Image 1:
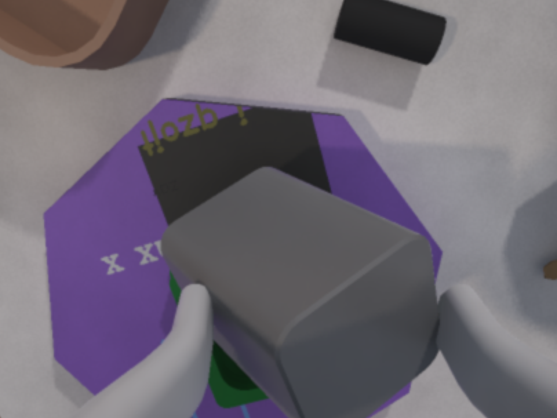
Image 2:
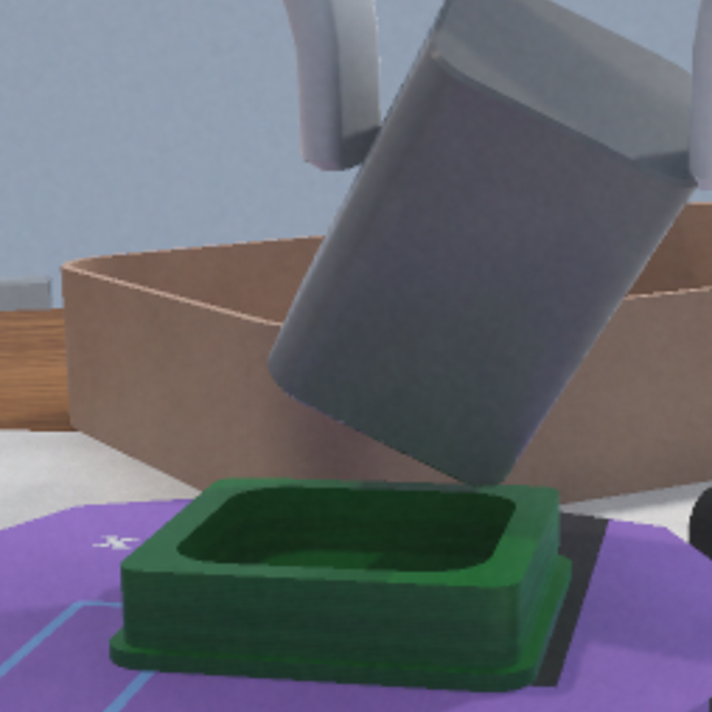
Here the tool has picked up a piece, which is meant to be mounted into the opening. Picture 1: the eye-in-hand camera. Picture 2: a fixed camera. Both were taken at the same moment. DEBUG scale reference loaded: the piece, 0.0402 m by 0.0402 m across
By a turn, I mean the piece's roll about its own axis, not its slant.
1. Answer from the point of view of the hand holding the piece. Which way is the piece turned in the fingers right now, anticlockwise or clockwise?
Anticlockwise

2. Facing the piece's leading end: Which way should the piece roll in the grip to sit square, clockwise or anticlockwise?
Anticlockwise

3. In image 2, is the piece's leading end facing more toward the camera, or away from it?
Away

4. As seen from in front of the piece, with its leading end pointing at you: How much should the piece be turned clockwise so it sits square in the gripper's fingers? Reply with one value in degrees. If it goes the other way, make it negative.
-21.0
